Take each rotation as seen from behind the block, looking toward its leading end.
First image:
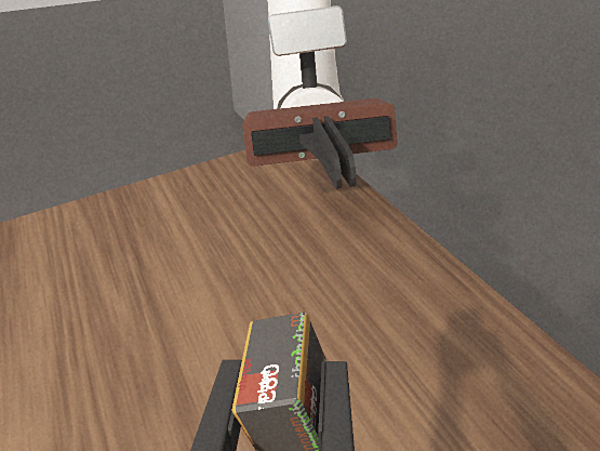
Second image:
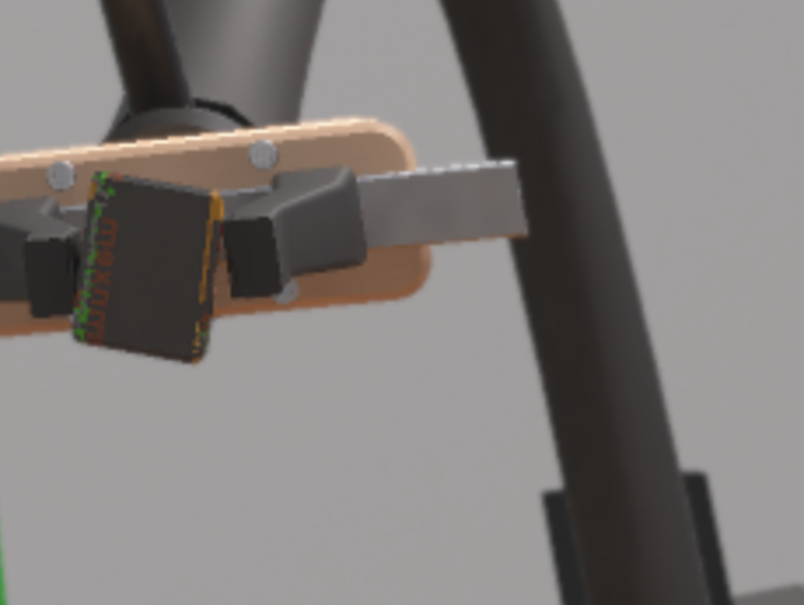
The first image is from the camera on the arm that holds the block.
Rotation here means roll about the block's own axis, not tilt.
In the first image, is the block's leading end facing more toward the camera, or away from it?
Away

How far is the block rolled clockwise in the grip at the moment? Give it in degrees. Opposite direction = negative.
-15

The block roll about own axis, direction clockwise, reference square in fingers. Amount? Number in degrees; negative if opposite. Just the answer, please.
-15
